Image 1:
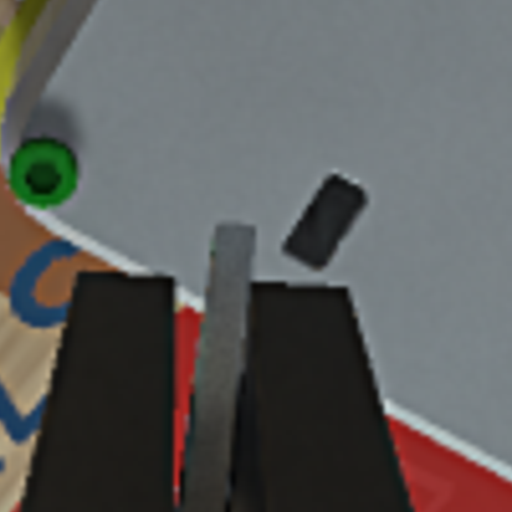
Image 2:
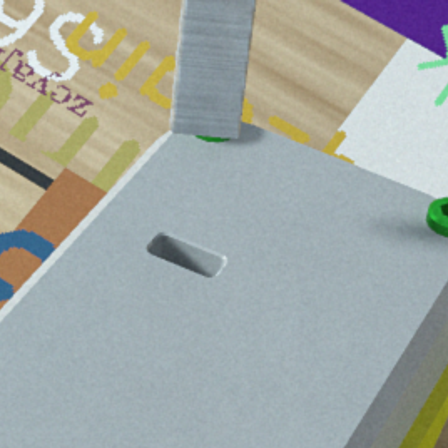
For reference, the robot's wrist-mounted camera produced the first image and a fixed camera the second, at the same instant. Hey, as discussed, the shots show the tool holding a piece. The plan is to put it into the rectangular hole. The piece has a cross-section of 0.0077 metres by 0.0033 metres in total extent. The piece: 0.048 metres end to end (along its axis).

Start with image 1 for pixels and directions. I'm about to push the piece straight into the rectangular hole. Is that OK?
Not yet. Swing the piece's back end 4.3 degrees right, pivoting on its tip. Twist it 26.8 degrees clockwise, as seen from its back end. Move the piece 7.9 mm right and 2.3 mm to the far side. Then guide it straight in.
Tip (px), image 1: x=232, y=266
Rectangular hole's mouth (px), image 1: x=325, y=222
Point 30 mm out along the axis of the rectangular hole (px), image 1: x=355, y=402
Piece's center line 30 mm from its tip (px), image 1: x=209, y=473
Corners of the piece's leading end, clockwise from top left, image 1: x=215, y=220, x=257, y=224, x=250, y=312, x=208, y=308
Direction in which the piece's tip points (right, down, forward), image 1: [0.10, -0.25, 0.96]
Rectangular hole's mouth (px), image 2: x=187, y=254
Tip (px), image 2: x=204, y=129
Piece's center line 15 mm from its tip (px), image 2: x=218, y=9
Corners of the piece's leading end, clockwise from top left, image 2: x=169, y=117, x=238, y=124, x=239, y=140, x=169, y=134
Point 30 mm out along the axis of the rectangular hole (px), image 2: x=216, y=29
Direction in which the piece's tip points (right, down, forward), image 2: [-0.17, 0.75, 0.64]
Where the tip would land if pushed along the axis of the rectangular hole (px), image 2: x=193, y=208
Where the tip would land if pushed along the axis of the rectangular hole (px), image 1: x=229, y=207
